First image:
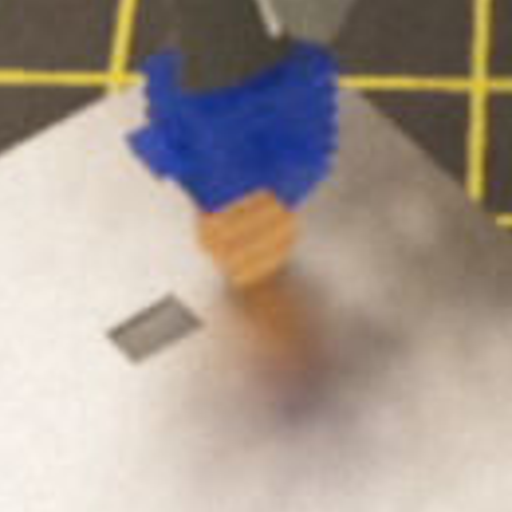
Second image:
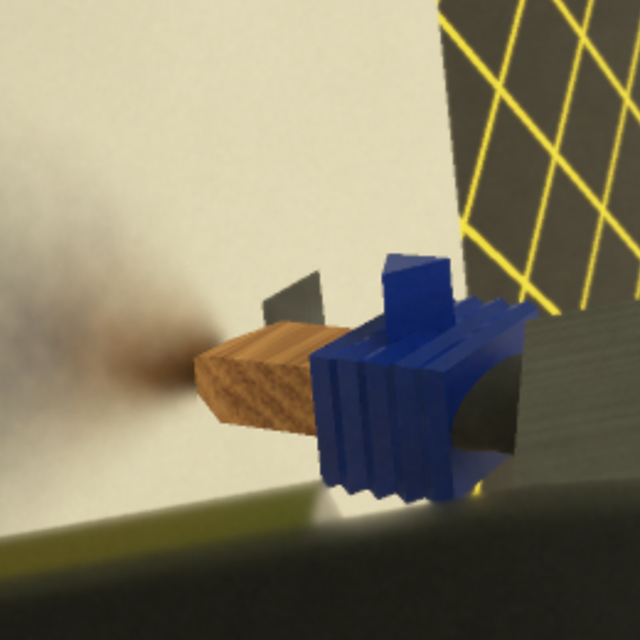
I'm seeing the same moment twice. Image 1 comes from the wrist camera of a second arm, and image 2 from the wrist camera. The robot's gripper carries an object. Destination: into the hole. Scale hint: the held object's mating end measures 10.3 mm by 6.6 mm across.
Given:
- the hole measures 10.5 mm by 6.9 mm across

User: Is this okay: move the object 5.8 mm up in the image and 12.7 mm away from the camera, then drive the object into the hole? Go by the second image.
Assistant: No. Tilt the object's back end 2° away from the camera, pivoting on its tip. Then make that move, and slide it straight in.
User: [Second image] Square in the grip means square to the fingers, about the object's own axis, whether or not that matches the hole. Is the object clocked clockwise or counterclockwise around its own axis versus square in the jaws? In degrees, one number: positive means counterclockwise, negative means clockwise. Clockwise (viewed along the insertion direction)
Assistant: -27
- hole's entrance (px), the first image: (153, 328)
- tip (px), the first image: (247, 270)
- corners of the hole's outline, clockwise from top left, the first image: (101, 333), (172, 290), (205, 324), (133, 367)
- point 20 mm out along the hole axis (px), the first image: (135, 210)
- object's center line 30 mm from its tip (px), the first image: (239, 78)
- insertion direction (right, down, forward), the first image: [0.05, 0.52, 0.85]
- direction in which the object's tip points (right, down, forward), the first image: [0.01, 0.54, 0.84]
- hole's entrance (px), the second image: (294, 314)
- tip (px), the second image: (214, 365)
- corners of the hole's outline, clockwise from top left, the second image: (261, 301), (318, 269), (325, 327), (269, 363)
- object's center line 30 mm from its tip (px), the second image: (472, 397)
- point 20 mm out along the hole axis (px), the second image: (455, 327)
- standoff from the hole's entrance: 0.3 mm
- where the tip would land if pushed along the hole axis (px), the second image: (212, 365)
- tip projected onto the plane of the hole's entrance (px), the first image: (247, 272)
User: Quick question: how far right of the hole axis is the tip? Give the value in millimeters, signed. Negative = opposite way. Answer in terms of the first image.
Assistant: 12.1
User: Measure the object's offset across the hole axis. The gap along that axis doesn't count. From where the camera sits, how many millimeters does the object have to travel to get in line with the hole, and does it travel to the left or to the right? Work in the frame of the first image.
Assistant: 12.1 mm, to the left
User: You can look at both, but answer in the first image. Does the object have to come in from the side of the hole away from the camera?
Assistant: Yes
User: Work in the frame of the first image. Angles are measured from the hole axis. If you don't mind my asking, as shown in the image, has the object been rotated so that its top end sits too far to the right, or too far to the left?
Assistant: Its top end sits 2° too far to the right.
